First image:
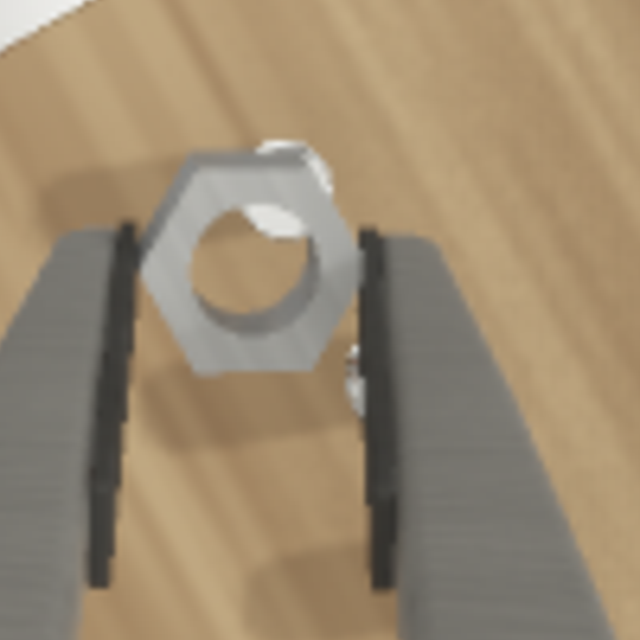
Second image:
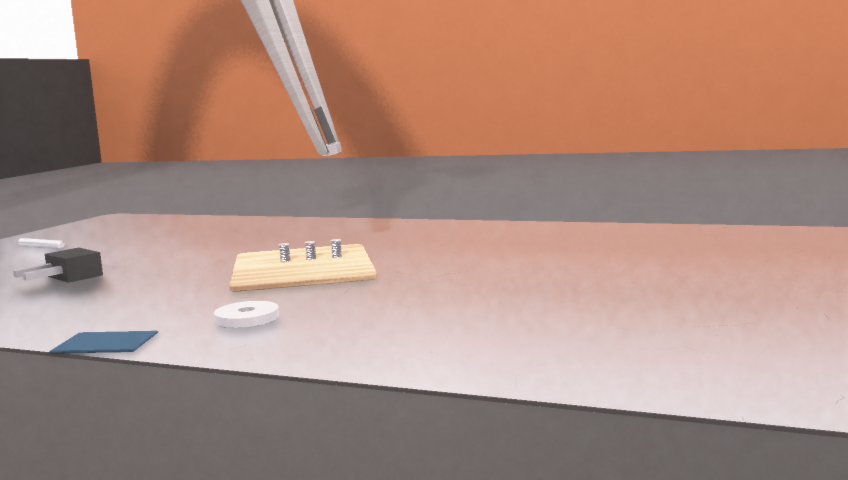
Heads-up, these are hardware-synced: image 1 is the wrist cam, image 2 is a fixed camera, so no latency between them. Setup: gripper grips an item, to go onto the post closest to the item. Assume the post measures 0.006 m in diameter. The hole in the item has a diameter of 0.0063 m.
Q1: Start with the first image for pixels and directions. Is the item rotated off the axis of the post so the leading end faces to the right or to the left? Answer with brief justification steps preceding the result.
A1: Leading end at (244, 248)
10 mm back along its center line: (265, 292)
If it were straight, that would be at (243, 264)
The difference has a component of 21.9 px to the right
At about 21.63 px/mm, that's 21.9 / 21.63 = 1.0 mm
Its tail end leans asin(1.0 / 10) = 6° that way, so its leading end points to the left
Answer: Left

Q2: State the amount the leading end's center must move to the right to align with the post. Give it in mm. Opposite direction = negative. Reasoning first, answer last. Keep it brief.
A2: Leading end at (244, 248), post at (286, 193)
Gap along the axis ≈ 46.8 mm
Pushed straight on, it lands at (246, 192)
Its miss has a component of 39.5 px to the left
Scale that way ≈ 15.76 px/mm
Offset = 39.5 / 15.76 = 2.5 mm
Answer: 2.5
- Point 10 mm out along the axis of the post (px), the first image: (287, 203)
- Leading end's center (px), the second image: (332, 153)
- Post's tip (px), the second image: (335, 239)
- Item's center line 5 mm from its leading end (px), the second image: (329, 144)
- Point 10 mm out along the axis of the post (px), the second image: (334, 221)
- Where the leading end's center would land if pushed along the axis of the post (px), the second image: (337, 238)

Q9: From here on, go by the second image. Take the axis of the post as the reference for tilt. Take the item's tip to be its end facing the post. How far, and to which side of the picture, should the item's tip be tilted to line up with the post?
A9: 9° to the left

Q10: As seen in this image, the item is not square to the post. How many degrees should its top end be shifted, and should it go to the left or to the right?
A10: 9 degrees, to the right

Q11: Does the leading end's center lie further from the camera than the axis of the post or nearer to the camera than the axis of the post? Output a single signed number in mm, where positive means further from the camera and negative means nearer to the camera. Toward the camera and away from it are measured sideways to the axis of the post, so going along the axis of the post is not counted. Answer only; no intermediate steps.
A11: 2.2

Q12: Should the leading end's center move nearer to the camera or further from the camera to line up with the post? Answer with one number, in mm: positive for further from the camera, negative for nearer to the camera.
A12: -2.2
